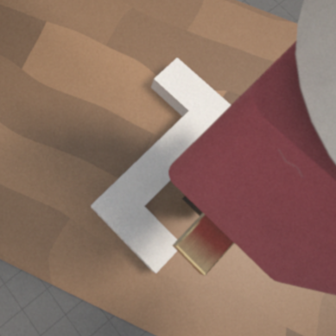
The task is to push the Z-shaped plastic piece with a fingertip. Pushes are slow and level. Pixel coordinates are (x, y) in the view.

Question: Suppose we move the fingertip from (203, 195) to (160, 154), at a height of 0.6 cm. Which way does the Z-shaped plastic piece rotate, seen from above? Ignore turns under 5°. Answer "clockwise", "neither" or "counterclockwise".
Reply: neither
